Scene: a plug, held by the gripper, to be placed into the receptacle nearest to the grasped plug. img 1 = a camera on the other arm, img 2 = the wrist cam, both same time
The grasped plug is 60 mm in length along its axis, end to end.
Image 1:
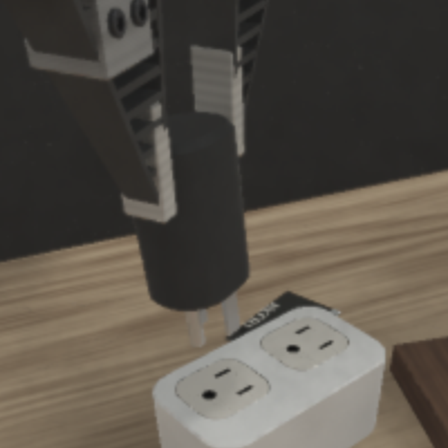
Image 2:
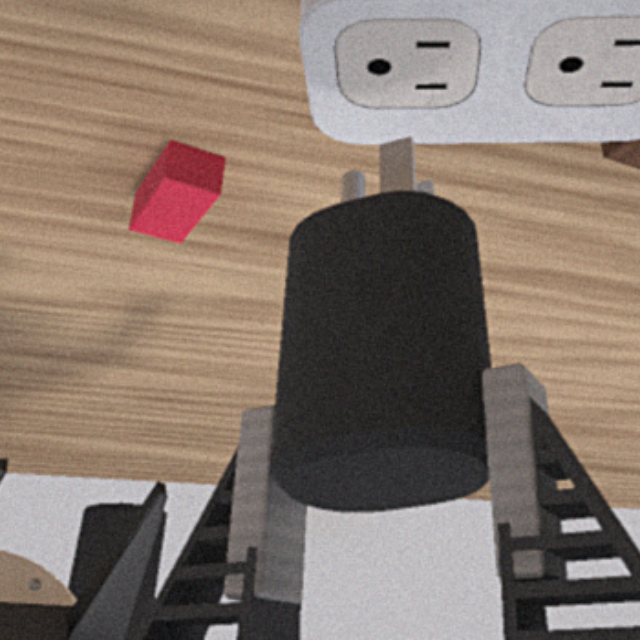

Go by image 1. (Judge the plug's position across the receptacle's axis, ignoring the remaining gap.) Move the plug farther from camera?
Yes
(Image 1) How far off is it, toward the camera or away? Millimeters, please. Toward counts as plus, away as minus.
+4.3 mm
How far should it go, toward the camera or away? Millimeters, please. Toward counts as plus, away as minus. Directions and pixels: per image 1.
-4.3 mm
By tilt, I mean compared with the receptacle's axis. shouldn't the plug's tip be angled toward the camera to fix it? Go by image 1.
no
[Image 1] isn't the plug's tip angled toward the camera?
yes
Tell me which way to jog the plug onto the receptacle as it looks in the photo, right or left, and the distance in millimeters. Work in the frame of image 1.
Right, 3.5 millimeters
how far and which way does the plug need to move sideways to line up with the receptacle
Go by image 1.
3.5 mm right
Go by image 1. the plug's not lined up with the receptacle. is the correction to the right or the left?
to the right
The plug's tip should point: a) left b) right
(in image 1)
a
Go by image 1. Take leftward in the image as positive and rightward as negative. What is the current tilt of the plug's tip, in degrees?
-4°
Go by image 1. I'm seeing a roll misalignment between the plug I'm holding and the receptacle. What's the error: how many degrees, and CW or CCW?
19° CCW
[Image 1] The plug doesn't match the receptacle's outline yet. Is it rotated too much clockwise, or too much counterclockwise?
It's rotated too much counterclockwise.
